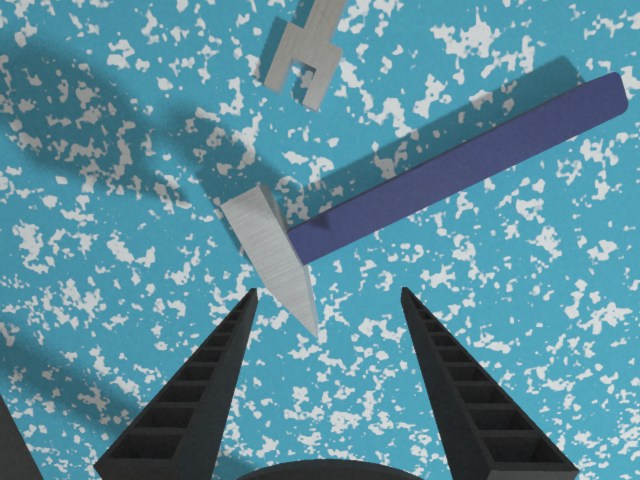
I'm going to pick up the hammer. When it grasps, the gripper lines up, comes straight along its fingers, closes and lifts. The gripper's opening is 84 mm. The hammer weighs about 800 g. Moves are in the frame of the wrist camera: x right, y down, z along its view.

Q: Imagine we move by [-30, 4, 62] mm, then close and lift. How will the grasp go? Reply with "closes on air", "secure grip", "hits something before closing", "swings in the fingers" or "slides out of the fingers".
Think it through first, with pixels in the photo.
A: Open fingertips: [236, 285] and [341, 284]
Their height above the table: 14 mm
Way in: clear.
The fingers overlap it by 19 mm from their tips.
Width at the pads: 32 mm
Once gripped, the pads press on it about 15° from head-on.
Weight: about 800 g
Center of mass: [294, 242]
That's more twist than the pads can resist.
Answer: swings in the fingers

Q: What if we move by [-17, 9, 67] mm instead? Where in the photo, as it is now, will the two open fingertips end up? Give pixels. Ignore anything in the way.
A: [254, 290] and [357, 289]

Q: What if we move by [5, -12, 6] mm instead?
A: [267, 273] and [406, 272]

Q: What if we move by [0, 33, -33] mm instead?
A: [242, 377] and [420, 377]

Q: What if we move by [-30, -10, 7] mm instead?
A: [210, 276] and [347, 275]
